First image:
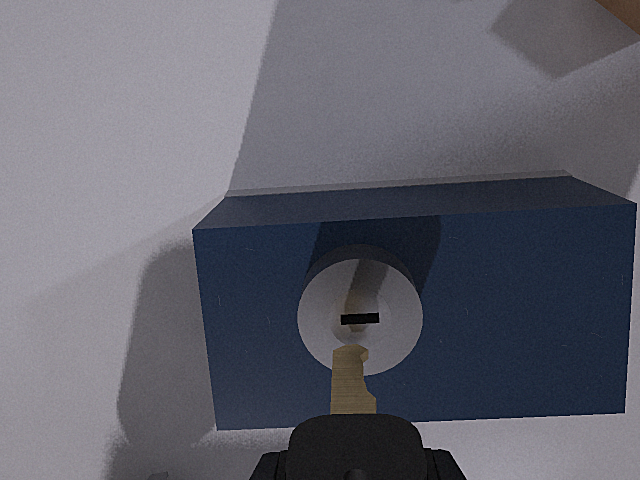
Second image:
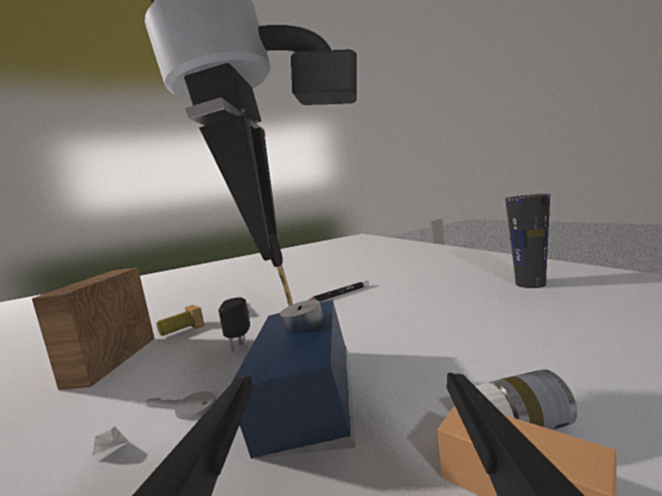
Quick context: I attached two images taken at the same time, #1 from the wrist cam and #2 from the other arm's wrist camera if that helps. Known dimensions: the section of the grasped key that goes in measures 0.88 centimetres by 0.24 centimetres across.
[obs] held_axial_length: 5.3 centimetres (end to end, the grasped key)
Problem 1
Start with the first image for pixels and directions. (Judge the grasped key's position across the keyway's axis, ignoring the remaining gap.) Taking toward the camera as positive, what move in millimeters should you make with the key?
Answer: 6.2 mm

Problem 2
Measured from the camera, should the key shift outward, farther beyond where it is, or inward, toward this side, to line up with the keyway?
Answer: Inward

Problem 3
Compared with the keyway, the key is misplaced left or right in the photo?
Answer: Left

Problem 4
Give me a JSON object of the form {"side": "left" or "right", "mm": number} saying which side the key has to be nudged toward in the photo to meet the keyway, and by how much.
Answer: {"side": "right", "mm": 2.1}

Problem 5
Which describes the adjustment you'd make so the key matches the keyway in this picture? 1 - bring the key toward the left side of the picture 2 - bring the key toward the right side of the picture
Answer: 2
